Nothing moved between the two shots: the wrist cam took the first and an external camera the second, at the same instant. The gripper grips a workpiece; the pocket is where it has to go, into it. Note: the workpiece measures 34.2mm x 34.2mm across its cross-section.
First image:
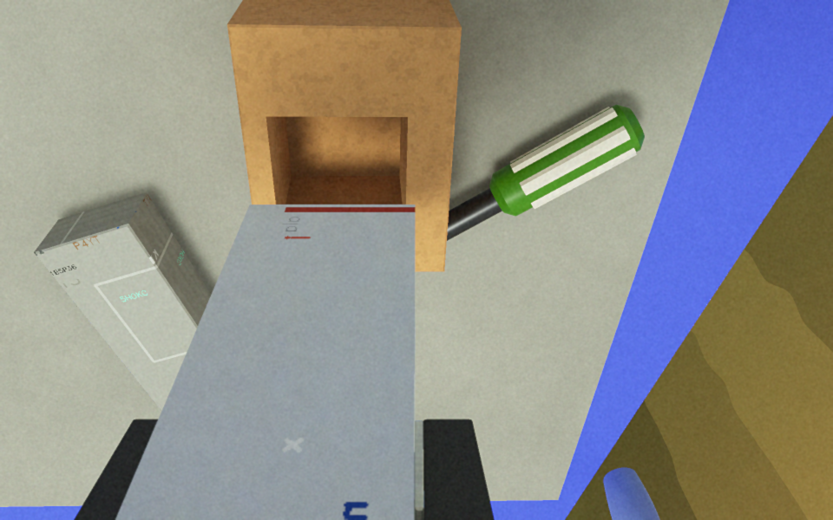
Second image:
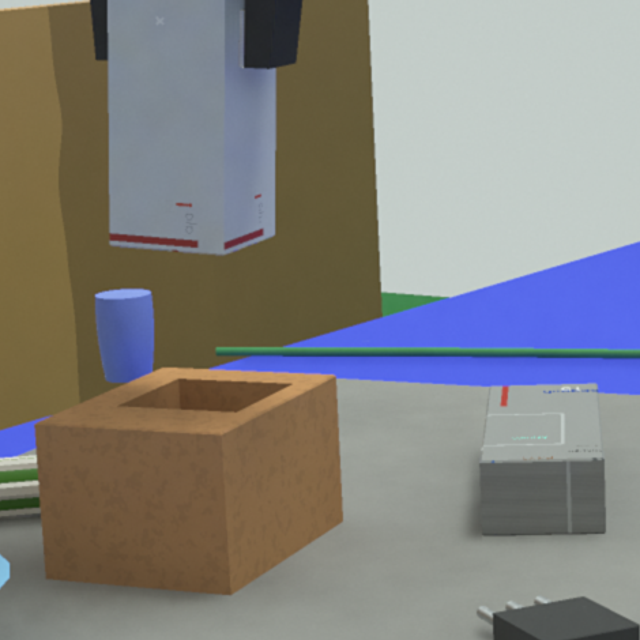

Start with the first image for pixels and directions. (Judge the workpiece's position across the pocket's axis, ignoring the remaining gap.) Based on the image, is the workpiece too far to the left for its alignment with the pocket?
No
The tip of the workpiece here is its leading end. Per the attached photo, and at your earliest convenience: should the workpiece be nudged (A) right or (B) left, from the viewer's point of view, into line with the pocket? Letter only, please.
B
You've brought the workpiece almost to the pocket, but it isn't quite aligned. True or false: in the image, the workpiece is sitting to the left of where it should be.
False
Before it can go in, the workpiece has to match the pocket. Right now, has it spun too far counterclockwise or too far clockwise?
counterclockwise
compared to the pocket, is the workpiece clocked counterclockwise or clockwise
counterclockwise
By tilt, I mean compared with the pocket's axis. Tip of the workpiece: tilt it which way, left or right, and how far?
3.8° to the left
